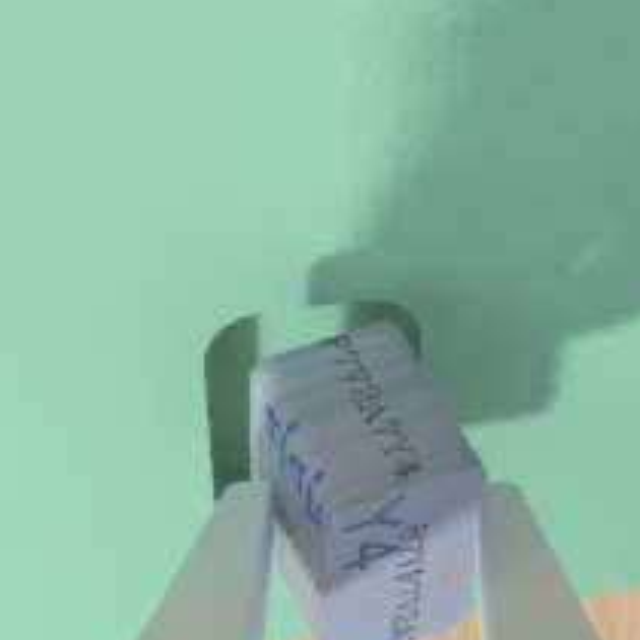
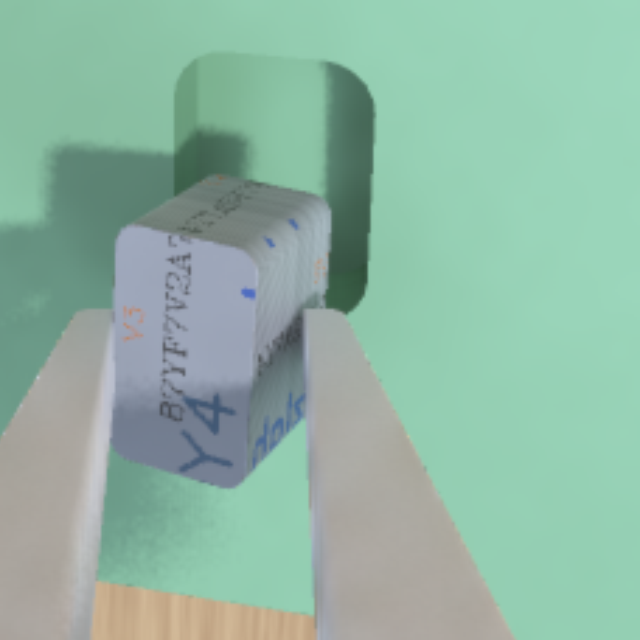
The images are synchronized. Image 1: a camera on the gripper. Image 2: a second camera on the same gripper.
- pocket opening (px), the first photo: (315, 425)
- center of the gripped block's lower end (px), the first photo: (323, 424)
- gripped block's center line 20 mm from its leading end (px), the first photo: (401, 569)
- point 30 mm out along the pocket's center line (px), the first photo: (364, 628)
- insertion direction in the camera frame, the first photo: [-0.21, -0.56, 0.80]
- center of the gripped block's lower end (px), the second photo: (259, 293)
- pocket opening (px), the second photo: (271, 190)
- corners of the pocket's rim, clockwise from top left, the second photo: (174, 47), (377, 65), (365, 327), (174, 303)
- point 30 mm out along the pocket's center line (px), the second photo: (216, 316)
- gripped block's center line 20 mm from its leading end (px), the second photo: (181, 356)
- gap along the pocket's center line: 9.4 mm
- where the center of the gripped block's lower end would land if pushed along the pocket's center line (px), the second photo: (274, 255)
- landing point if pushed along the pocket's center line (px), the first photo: (309, 367)
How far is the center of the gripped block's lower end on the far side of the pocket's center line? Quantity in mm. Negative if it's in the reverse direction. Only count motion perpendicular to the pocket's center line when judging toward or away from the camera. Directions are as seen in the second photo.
8.2
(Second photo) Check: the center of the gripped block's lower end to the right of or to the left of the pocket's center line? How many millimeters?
right, 3.4 mm
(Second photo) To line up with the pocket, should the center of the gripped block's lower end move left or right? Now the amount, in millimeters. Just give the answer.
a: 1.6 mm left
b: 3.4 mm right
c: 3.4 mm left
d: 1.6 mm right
c
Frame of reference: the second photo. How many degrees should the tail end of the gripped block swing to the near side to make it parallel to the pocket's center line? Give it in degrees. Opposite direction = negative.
-3.1
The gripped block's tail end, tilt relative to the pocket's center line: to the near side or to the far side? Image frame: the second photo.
near side
